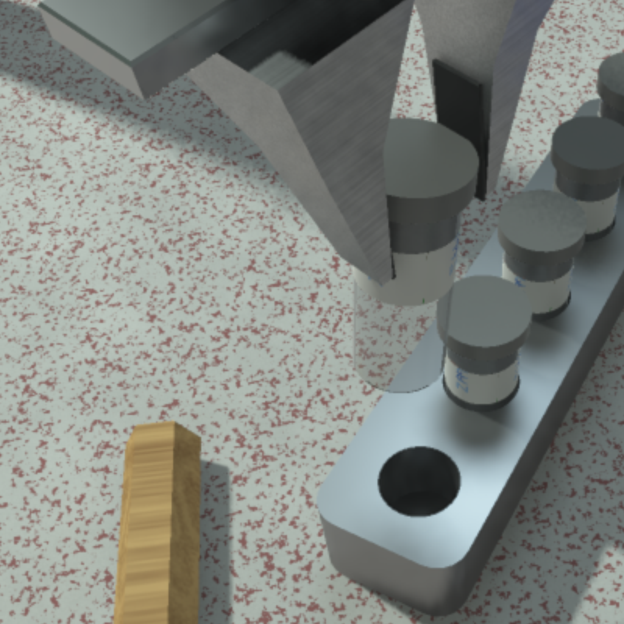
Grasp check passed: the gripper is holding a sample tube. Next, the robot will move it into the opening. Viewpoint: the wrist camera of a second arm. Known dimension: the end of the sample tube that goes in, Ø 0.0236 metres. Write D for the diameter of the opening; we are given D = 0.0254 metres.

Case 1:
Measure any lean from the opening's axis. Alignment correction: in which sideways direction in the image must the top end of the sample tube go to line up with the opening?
Left
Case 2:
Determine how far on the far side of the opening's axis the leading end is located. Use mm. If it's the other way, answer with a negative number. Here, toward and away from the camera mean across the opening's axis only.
3.1
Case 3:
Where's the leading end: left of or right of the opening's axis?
Left
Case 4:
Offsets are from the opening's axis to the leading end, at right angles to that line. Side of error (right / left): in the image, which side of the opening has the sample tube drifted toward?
Left
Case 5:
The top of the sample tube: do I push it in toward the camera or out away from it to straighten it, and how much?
In toward the camera, 5 degrees
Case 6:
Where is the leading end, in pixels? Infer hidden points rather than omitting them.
x=399, y=361
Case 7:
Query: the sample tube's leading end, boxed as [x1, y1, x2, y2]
[357, 332, 440, 392]
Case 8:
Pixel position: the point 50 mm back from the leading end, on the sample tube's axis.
x=408, y=202
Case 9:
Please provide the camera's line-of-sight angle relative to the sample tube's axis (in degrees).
44°
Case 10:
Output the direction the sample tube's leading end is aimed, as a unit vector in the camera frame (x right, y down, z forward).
[-0.10, 0.63, 0.77]
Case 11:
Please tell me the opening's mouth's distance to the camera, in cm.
28.7 cm
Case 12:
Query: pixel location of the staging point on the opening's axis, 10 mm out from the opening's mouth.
x=418, y=463
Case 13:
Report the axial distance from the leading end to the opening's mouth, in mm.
54.2 mm
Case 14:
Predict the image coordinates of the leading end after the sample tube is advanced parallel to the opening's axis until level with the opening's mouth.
x=407, y=472
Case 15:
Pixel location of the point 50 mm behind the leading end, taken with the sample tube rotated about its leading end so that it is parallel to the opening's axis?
x=388, y=215
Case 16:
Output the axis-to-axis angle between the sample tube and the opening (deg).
7°
